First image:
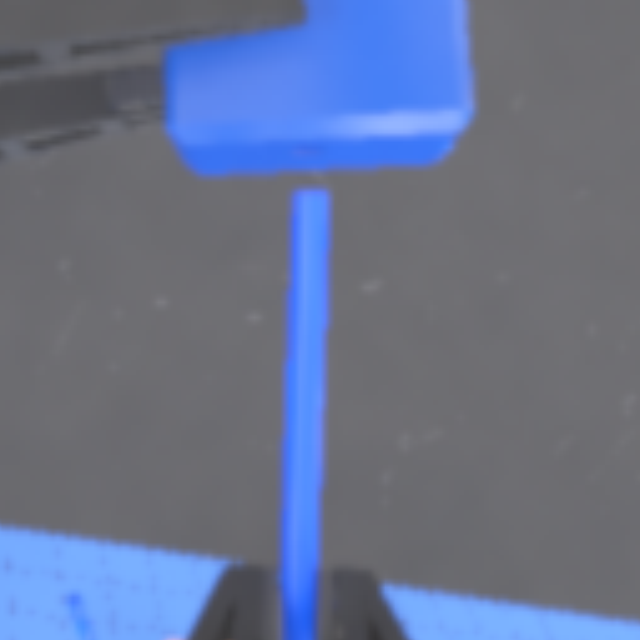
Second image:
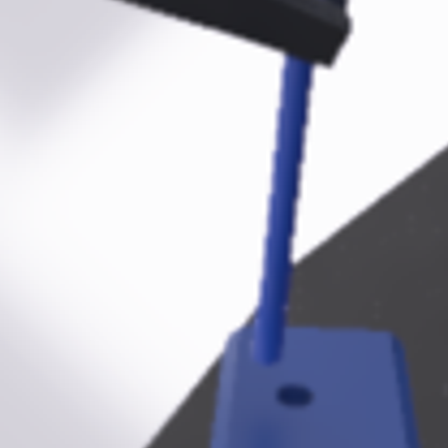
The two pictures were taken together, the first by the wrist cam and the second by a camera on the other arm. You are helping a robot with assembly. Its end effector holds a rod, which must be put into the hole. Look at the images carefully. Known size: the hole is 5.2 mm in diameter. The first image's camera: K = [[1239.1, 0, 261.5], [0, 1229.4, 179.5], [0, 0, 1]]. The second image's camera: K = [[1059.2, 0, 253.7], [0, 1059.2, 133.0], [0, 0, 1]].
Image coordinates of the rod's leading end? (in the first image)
[311, 193]

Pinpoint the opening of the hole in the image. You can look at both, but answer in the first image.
[306, 151]

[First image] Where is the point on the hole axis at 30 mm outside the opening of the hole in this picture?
[319, 387]

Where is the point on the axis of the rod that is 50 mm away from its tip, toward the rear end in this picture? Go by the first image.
[297, 604]

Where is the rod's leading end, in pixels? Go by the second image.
[266, 355]

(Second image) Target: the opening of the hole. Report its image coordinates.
[294, 395]

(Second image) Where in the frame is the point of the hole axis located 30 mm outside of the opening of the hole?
[303, 198]

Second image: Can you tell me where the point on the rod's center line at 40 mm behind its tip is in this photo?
[296, 89]

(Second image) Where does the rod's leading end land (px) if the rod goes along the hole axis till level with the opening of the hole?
[265, 393]

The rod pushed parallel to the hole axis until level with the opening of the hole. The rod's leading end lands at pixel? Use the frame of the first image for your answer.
[308, 145]

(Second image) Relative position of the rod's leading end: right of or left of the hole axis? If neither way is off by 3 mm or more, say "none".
left

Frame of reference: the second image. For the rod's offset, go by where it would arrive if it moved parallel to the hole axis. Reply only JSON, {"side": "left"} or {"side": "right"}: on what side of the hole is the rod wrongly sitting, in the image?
{"side": "left"}

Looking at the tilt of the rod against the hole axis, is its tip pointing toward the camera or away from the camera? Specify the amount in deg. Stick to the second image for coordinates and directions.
away, 5 degrees

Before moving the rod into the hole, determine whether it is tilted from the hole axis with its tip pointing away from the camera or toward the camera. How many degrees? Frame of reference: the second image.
away, 5 degrees

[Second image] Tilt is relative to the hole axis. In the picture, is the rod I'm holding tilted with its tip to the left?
Yes

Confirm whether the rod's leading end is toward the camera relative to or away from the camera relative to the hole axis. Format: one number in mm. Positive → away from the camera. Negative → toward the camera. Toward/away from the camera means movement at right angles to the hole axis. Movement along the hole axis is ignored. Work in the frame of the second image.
0

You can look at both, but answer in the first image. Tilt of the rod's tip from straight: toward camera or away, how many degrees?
Toward, 4°

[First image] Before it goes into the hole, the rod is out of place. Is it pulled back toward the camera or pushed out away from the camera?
Pulled back
